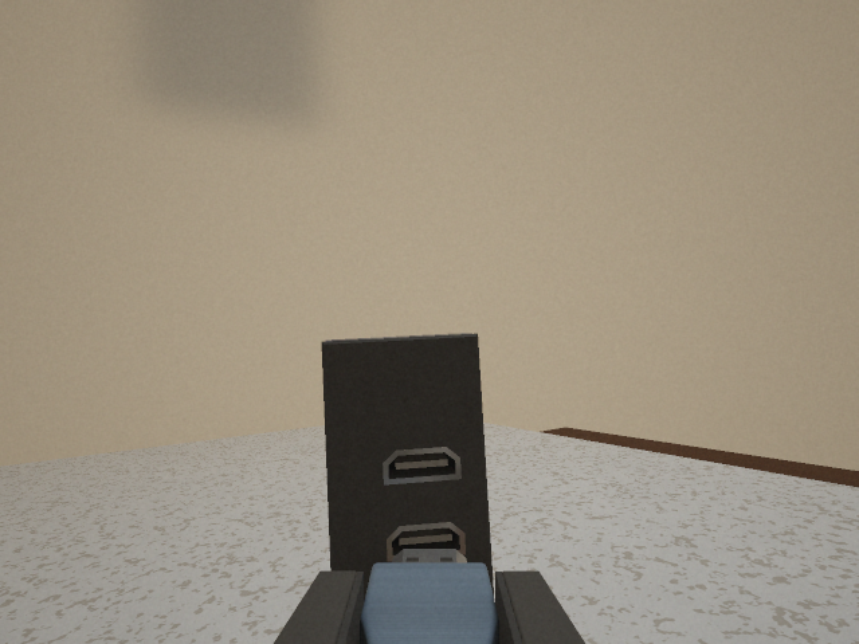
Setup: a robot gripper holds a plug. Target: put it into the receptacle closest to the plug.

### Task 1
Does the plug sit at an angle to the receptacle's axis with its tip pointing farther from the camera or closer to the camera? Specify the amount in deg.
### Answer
3° closer
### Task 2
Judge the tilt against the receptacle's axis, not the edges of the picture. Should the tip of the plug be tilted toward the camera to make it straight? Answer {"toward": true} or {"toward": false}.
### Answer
{"toward": false}
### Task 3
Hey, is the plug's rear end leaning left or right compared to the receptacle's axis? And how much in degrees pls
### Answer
5° left
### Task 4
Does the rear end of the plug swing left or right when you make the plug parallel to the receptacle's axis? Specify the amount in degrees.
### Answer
5° right
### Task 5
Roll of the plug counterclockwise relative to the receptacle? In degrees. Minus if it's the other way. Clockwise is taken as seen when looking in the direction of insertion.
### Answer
-3
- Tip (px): [429, 559]
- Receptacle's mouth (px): [426, 541]
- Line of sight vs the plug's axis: 27°
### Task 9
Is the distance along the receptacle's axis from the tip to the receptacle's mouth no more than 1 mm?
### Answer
No
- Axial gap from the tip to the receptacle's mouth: 9.2 mm
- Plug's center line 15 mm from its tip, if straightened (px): [436, 600]
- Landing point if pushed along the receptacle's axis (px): [426, 540]
